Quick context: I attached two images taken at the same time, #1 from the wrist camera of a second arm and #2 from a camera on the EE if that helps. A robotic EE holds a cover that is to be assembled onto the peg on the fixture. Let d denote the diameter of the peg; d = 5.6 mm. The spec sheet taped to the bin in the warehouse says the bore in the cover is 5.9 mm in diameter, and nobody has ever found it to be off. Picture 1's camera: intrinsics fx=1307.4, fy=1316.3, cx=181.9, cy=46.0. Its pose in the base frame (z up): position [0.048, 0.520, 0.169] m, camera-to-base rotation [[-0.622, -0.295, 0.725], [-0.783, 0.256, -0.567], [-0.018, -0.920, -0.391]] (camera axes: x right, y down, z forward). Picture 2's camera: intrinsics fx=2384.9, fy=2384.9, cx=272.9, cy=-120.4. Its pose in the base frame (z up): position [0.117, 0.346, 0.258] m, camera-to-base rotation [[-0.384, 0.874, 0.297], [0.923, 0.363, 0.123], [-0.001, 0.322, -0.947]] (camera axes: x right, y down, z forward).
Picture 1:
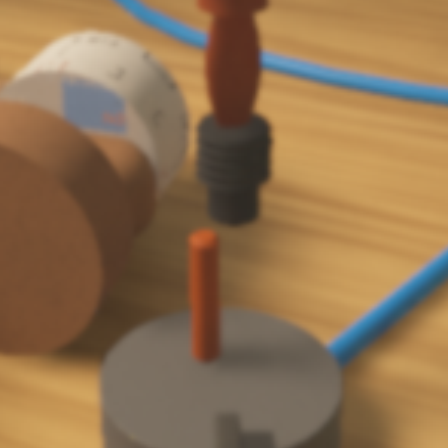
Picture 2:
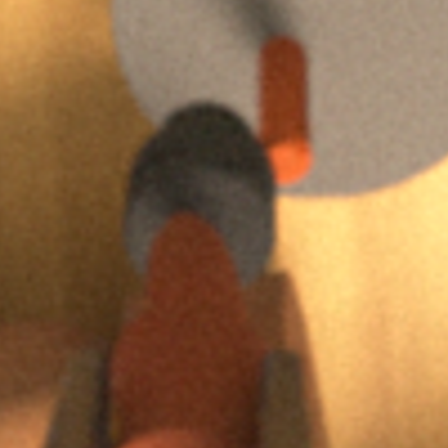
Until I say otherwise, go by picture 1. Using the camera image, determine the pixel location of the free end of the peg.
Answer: (204, 235)
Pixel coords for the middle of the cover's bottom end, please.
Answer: (234, 213)
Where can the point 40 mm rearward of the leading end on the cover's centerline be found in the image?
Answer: (233, 17)
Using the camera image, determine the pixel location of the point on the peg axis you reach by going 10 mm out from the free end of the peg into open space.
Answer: (204, 187)
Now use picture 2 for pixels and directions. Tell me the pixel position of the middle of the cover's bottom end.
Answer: (205, 146)
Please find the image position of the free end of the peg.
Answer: (283, 162)
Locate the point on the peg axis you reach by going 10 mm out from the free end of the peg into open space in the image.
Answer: (284, 207)
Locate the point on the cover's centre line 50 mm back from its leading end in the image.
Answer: (188, 417)
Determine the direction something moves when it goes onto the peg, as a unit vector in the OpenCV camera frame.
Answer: [0.00, -0.32, 0.95]
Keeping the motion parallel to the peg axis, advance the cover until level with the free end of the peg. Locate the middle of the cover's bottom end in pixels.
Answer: (206, 141)
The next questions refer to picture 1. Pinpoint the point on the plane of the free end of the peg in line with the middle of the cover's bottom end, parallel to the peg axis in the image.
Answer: (234, 218)
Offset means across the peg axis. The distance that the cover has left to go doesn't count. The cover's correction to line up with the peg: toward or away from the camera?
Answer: Toward
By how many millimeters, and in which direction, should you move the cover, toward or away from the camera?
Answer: 5.8 mm toward the camera
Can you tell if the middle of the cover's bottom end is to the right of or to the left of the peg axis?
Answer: right
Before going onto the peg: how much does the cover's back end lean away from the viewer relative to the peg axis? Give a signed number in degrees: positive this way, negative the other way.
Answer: 0
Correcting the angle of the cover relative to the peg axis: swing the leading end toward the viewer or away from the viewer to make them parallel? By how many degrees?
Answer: 0 deg
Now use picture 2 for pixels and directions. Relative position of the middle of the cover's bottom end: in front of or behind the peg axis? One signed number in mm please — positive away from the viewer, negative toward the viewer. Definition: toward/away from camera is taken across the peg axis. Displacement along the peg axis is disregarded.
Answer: -2.0
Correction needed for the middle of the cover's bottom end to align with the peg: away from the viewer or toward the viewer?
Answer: away
